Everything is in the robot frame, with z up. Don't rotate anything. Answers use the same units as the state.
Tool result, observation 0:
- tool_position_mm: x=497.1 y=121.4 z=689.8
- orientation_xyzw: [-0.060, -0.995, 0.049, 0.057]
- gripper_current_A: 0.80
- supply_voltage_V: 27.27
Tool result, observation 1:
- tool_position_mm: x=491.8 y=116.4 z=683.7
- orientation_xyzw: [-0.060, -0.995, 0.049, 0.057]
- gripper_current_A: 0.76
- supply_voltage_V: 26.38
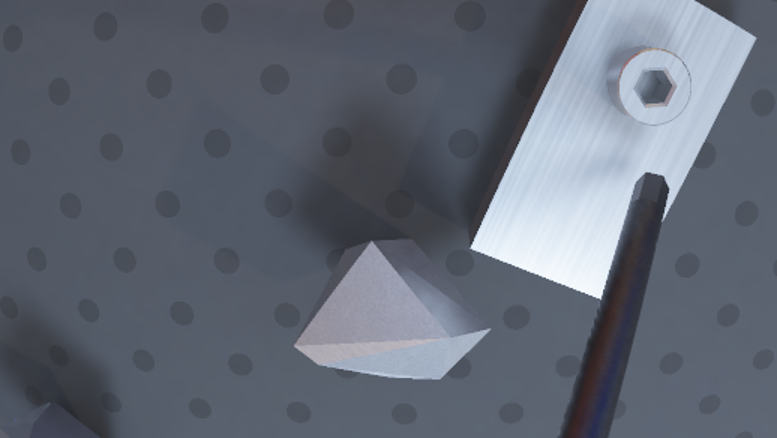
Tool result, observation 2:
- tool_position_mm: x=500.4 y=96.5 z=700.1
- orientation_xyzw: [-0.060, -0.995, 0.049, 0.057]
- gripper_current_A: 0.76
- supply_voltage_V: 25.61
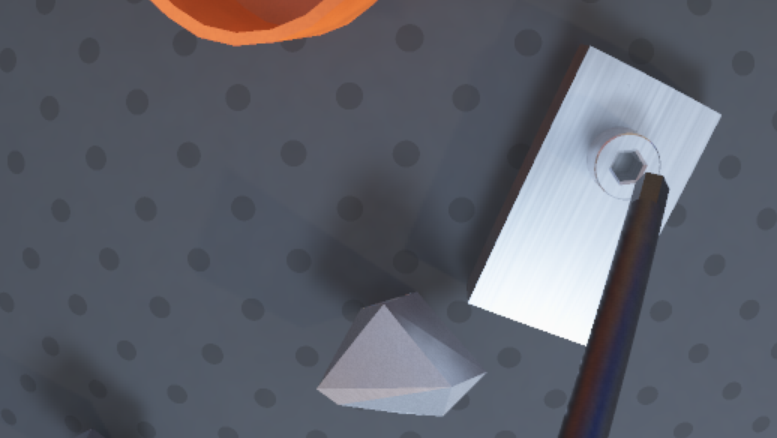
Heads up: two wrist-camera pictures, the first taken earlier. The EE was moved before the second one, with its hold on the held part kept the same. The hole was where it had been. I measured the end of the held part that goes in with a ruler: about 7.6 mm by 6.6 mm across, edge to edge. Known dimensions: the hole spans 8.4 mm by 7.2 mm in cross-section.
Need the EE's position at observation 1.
x=491.8 y=116.4 z=683.7
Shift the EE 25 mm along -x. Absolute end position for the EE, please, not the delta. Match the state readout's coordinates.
x=475.4 y=96.5 z=700.1
